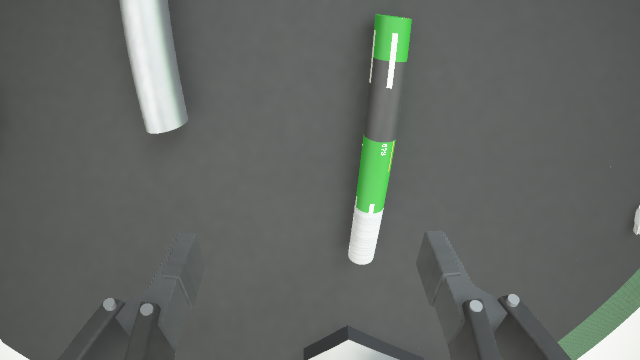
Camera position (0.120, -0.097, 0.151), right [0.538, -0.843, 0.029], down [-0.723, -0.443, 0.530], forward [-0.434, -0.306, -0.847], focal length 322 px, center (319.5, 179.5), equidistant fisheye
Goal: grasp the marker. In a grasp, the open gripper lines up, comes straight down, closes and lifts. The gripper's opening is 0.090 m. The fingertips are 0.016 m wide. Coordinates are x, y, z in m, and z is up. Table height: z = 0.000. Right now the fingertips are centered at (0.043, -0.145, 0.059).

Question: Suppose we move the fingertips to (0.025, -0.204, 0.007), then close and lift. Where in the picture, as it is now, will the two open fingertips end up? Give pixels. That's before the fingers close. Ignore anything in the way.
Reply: (303, 245) and (442, 240)

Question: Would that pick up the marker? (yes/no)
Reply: yes
